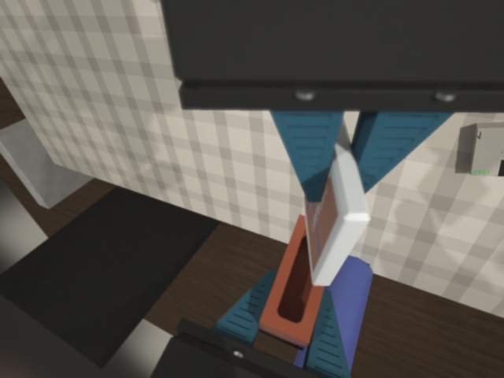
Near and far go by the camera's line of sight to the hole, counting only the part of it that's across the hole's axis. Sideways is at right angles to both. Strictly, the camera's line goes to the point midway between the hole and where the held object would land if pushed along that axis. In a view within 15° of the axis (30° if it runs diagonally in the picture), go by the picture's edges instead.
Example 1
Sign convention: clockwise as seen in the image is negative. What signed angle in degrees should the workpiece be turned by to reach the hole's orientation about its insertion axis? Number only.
-21
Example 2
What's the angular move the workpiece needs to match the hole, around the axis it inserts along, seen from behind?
21 degrees clockwise
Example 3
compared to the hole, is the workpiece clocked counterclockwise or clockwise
counterclockwise
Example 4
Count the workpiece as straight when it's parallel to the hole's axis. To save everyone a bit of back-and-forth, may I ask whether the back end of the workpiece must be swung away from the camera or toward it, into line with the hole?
Toward
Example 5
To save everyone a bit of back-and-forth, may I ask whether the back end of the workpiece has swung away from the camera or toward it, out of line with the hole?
Away
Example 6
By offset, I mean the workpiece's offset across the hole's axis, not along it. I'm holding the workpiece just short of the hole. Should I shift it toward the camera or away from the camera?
I should shift it toward the camera.
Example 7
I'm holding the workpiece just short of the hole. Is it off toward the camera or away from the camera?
It's off away from the camera.
